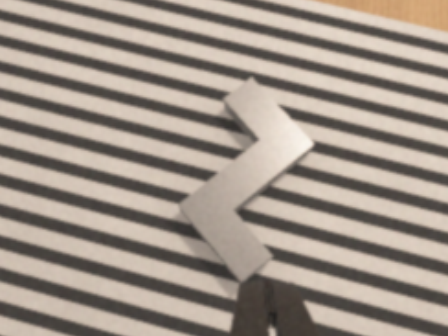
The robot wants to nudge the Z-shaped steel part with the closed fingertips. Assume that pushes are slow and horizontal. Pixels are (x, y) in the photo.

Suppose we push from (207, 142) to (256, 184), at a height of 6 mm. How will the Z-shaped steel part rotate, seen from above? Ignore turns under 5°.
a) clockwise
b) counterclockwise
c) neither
c
